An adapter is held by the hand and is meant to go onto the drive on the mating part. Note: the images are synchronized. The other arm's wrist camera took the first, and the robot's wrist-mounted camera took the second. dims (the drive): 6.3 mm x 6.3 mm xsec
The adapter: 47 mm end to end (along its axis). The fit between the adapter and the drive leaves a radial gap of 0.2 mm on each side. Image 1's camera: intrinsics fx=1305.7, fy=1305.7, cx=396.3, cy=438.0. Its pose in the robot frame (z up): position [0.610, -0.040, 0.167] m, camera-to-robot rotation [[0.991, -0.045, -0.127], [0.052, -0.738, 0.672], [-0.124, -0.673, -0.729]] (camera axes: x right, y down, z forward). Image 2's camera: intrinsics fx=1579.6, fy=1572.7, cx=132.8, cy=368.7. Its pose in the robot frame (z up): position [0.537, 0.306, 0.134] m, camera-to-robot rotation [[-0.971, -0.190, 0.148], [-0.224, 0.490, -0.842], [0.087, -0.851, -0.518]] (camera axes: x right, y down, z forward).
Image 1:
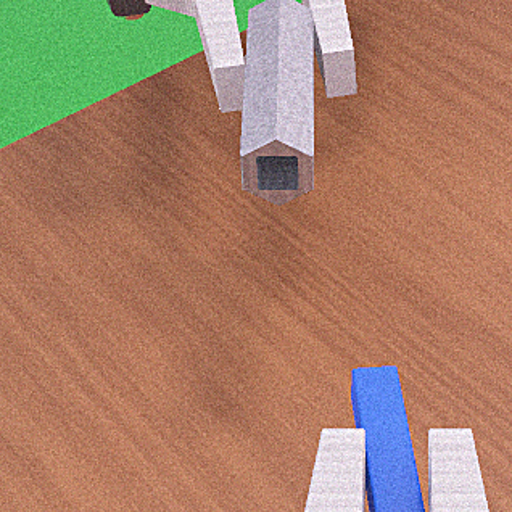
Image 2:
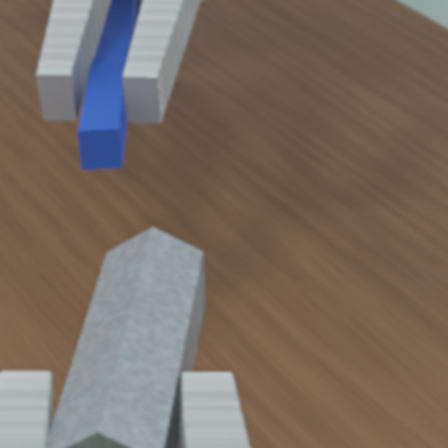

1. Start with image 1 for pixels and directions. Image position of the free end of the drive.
(373, 383)
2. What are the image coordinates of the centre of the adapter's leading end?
(277, 173)
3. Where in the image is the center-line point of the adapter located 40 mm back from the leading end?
(280, 45)
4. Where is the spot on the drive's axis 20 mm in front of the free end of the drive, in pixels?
(357, 290)
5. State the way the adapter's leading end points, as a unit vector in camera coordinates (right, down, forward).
[0.05, 0.73, -0.68]
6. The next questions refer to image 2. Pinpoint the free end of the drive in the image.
(100, 149)
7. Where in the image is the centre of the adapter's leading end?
(156, 275)
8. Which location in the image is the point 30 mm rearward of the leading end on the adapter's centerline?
(125, 402)
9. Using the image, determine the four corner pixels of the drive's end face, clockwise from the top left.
(77, 131), (119, 128), (122, 167), (81, 169)
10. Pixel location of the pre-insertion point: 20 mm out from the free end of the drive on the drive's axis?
(92, 203)
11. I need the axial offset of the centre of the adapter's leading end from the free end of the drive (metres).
0.0479 m
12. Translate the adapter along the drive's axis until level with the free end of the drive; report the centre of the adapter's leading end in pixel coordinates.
(164, 132)
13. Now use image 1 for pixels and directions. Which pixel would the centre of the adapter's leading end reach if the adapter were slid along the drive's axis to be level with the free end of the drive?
(303, 377)
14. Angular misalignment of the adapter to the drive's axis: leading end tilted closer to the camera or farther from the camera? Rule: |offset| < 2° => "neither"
neither
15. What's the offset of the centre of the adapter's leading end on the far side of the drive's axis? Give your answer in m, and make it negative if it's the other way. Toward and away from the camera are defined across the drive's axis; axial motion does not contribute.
-0.0033
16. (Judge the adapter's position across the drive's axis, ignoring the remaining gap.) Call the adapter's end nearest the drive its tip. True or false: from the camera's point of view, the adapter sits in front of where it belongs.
True
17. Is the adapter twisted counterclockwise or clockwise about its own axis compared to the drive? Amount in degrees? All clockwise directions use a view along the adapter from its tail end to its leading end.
0°
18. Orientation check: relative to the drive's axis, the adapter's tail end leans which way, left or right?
Right
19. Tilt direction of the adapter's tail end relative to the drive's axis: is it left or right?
Right
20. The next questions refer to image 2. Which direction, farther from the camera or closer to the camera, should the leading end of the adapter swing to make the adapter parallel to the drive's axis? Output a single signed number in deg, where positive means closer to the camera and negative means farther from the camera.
-1
